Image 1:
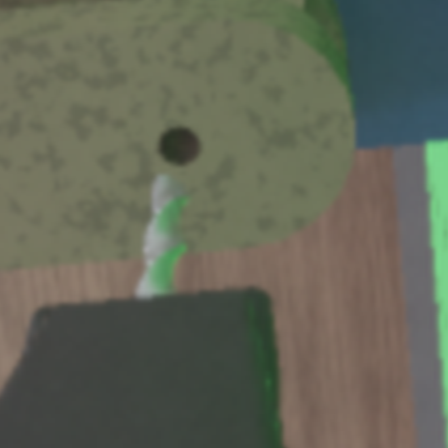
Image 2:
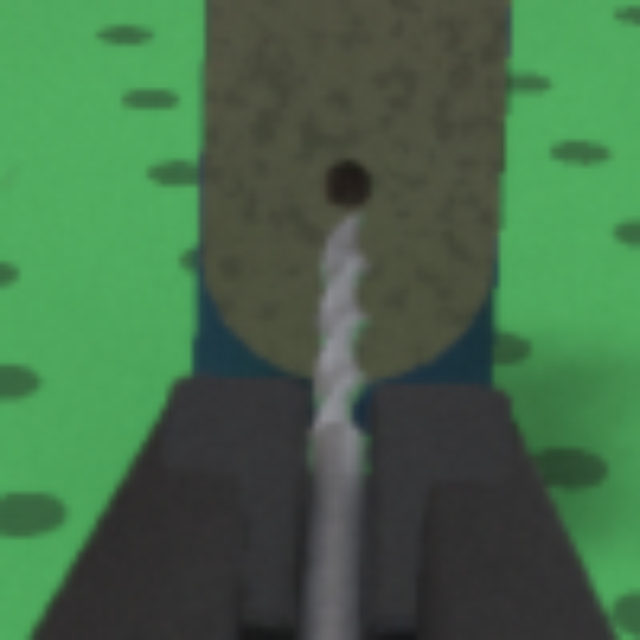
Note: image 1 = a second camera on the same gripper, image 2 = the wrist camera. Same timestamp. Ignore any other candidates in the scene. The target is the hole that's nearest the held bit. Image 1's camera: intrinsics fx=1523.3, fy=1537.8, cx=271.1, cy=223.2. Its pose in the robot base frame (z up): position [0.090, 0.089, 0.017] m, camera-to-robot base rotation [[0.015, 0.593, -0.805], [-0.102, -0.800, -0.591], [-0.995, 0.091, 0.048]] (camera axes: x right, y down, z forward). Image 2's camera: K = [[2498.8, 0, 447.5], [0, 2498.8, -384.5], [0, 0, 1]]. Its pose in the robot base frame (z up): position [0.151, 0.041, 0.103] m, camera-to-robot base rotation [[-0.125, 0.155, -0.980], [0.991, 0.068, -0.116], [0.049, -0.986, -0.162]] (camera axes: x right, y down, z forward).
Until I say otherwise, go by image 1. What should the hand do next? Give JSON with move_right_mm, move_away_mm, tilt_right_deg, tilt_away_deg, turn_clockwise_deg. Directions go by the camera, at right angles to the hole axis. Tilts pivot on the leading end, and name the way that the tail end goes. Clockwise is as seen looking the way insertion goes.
{"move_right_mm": 0.1, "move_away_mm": 0.1, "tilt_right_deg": 0, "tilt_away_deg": 0, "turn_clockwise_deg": 0}
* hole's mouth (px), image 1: (179, 146)
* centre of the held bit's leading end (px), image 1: (173, 187)
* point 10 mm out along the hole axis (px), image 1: (173, 198)
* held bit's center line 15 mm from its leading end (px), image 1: (162, 278)
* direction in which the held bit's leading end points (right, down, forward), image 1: [0.00, -0.47, 0.88]
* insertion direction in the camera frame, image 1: [0.00, -0.47, 0.88]
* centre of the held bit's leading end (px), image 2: (347, 230)
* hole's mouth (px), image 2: (347, 185)
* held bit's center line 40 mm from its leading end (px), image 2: (334, 525)
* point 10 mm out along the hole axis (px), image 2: (345, 240)
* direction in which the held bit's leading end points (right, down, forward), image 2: [-0.02, -0.16, 0.99]
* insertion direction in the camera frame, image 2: [-0.02, -0.16, 0.99]
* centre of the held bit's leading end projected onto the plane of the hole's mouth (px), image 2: (349, 184)
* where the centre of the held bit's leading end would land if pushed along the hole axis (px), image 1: (178, 145)
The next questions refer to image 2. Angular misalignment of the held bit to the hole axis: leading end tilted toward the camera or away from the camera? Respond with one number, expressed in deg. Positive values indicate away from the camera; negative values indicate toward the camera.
0
